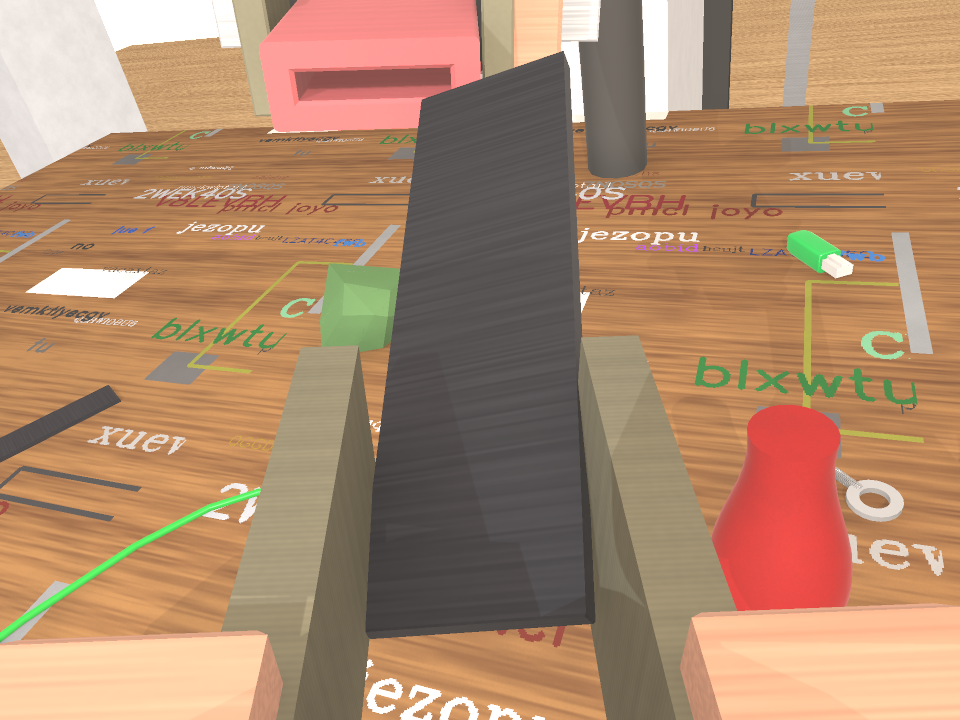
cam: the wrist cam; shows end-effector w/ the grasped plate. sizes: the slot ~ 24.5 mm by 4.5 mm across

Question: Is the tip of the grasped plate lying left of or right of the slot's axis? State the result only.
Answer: Right
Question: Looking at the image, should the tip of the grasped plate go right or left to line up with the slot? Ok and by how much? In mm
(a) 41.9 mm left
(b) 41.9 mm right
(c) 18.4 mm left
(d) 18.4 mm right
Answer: c
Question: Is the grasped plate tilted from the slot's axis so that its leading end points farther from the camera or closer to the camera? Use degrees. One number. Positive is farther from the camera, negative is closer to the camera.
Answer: -20
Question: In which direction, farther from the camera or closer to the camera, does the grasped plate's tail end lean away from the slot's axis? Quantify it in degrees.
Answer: Farther, 20 degrees
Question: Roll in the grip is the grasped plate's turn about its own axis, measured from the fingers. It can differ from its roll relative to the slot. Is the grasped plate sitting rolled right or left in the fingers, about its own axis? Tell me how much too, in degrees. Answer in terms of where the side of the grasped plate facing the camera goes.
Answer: Left, 22 degrees
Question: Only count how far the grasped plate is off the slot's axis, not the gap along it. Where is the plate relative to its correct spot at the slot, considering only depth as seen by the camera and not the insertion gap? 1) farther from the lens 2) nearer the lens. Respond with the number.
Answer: 2
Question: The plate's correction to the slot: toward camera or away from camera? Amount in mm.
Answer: Away from camera, 4.2 mm.
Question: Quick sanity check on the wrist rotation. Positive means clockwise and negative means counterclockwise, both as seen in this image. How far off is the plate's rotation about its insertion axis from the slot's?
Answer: -22°
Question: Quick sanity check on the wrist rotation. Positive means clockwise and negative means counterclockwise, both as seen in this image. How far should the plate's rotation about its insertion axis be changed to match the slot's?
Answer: 22°
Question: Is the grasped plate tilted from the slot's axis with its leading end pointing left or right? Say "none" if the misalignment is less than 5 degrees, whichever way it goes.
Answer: none
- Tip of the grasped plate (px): x=493, y=83
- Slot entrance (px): x=373, y=85
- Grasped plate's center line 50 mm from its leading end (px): x=481, y=356
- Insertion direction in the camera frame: [-0.02, -0.59, 0.81]
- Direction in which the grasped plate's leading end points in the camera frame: [0.04, -0.83, 0.55]
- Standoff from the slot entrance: 5.0 mm
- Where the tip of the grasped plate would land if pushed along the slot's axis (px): x=492, y=73
